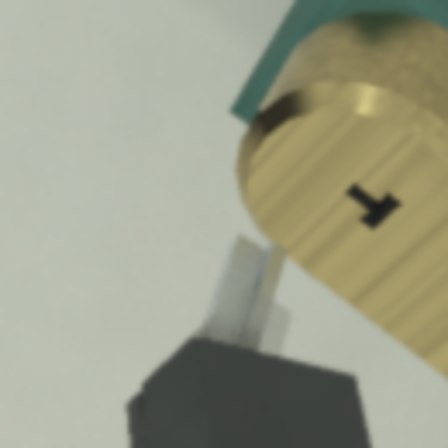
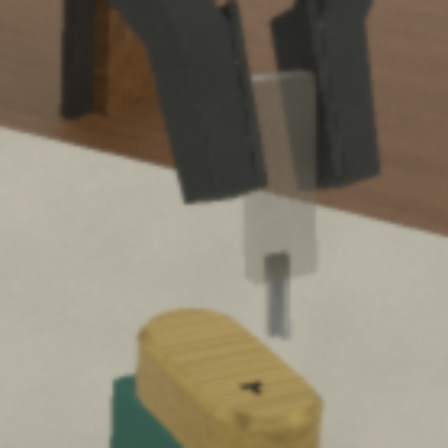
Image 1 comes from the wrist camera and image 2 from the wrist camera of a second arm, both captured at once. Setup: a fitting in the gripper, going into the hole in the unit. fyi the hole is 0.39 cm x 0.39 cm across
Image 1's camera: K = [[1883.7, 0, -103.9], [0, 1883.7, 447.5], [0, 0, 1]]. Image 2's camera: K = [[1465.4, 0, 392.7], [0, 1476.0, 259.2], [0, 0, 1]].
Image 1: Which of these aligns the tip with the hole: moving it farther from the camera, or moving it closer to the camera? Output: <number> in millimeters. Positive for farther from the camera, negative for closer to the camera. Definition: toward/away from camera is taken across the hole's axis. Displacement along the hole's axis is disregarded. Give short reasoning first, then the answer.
Image 1: tip at (254, 249), hole at (368, 202)
Image 2: tip at (282, 336), hole at (254, 388)
Let g be the gap along the axis, d the offset away from image 1's camera, and s the offset to the right in image 1
s ≈ -6.1 mm
In image 1 it looks 6.5 mm out along the axis: 0.62 g + 0.78 d + 0.02 s = 6.5
In image 2 it looks 8.3 mm out along the axis: 0.88 g + 0.34 d + 0.33 s = 8.3
Solving: g = 12.2 mm, d = -1.2 mm
Answer: 1.2
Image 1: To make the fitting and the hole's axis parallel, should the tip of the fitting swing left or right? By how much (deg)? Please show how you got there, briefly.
Tip at (254, 249)
10 mm back along its center line: (226, 338)
If it were straight, that would be at (209, 332)
The difference has a component of 17.7 px right
At about 14.15 px/mm, that's 17.7 / 14.15 = 1.3 mm
Its back end leans asin(1.3 / 10) = 7° that way, so its tip points left
Answer: right, 7°
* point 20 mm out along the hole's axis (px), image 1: (290, 362)
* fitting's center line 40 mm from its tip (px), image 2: (277, 79)
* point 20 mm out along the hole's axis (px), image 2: (263, 274)
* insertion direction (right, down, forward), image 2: [-0.11, 0.92, 0.38]
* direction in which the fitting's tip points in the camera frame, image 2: [-0.01, 0.95, 0.32]
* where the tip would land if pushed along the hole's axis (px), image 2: (276, 405)
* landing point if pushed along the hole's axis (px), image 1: (303, 158)
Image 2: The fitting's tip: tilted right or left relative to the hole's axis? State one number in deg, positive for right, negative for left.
6
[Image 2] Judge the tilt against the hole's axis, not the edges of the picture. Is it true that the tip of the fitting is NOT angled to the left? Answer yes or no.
yes
